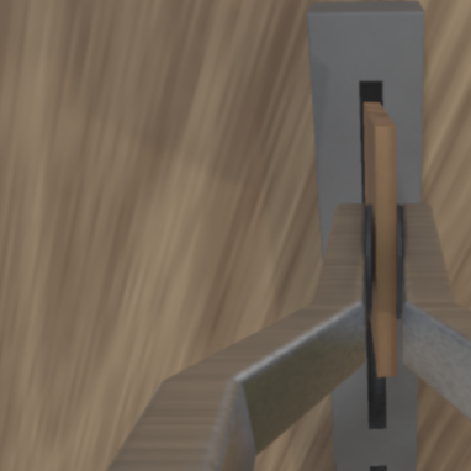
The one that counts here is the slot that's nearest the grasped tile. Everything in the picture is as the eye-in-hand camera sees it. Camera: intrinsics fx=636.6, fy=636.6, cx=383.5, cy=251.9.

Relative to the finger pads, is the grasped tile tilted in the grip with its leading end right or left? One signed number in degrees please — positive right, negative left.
-4
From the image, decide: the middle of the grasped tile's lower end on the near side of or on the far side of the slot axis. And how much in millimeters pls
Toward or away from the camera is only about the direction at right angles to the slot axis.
far side, 0.3 mm
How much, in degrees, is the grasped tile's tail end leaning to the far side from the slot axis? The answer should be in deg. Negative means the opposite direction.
-10
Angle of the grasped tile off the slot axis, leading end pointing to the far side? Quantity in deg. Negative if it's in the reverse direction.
10
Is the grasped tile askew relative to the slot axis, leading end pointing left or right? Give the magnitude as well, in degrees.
left, 3 deg
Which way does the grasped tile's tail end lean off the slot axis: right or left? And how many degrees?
right, 3 deg
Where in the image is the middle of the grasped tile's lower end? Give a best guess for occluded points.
(372, 200)
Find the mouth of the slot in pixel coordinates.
(372, 173)
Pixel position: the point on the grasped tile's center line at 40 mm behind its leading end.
(385, 254)
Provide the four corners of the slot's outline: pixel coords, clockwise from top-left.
(358, 81), (382, 80), (384, 254), (363, 254)
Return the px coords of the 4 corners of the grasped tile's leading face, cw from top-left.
(363, 102), (379, 102), (381, 290), (366, 290)
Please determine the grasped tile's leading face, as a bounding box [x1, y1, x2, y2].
[363, 102, 381, 290]
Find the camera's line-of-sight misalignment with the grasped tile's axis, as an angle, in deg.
14 deg
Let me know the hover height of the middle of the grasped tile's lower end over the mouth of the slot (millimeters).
17.1 mm
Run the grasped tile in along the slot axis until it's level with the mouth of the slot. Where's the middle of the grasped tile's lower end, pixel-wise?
(372, 174)
